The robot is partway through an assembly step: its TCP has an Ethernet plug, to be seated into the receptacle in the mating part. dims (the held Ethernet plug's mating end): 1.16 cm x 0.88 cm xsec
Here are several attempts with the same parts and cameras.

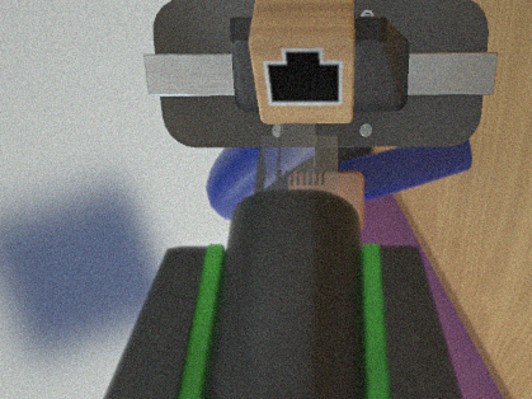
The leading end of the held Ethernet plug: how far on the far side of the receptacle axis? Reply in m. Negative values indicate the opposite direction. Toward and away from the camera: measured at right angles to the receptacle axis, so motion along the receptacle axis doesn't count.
0.000
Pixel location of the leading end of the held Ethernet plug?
(300, 152)
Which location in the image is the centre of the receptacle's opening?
(304, 83)
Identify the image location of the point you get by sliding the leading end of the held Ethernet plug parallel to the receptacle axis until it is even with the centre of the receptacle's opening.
(304, 83)
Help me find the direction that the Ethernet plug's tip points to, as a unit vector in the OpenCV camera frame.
[0.00, -0.84, 0.54]

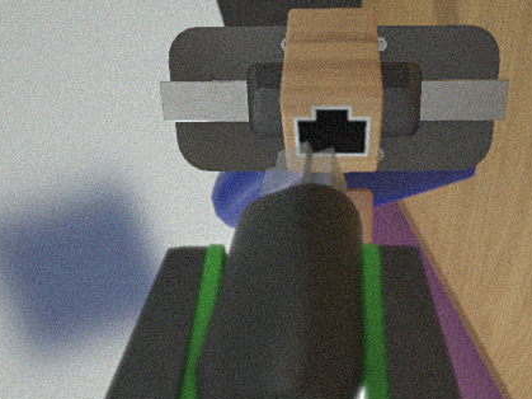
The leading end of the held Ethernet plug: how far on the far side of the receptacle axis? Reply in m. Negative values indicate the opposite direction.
-0.002
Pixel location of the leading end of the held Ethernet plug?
(306, 175)
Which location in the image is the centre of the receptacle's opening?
(332, 137)
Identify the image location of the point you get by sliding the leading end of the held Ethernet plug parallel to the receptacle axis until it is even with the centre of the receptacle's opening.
(308, 127)
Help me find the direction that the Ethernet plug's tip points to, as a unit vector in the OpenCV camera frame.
[0.02, -0.70, 0.72]

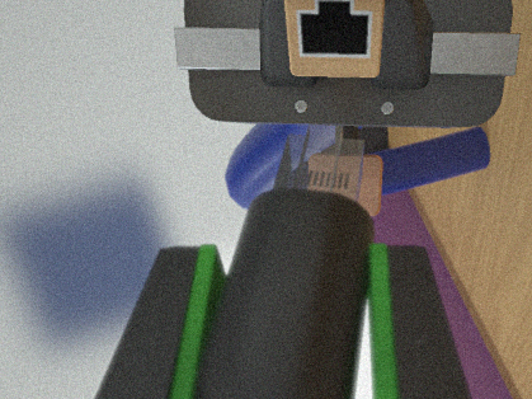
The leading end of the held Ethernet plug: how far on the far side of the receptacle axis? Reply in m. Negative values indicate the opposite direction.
0.003
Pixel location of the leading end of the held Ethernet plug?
(326, 153)
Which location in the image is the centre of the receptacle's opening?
(334, 34)
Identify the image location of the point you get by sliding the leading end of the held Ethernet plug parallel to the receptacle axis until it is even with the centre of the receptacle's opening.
(334, 51)
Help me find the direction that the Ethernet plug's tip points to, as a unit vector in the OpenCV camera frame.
[0.13, -0.83, 0.55]

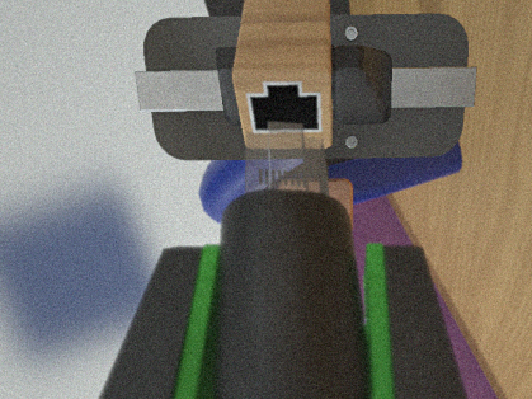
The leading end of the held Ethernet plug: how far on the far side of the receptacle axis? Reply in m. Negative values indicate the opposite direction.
-0.007
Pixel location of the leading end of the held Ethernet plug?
(283, 151)
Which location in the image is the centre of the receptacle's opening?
(285, 113)
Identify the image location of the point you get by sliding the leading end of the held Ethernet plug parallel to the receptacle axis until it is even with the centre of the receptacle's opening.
(287, 80)
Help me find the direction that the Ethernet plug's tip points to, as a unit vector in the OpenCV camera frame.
[-0.09, -0.84, 0.54]

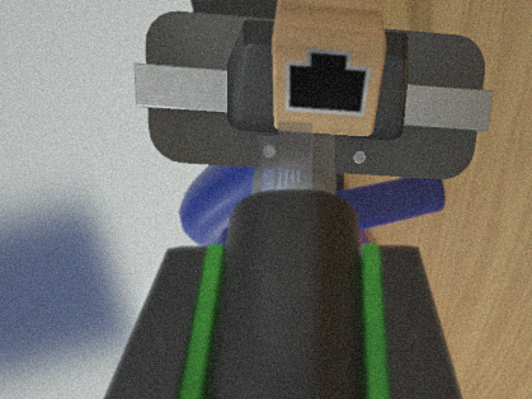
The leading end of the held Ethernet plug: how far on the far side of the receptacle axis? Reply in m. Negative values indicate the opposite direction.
0.004
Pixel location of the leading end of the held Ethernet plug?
(297, 151)
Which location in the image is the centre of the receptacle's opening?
(326, 89)
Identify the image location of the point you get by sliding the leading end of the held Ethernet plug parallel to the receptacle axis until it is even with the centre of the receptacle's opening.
(300, 110)
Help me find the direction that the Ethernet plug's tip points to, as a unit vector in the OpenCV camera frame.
[-0.02, -0.84, 0.54]
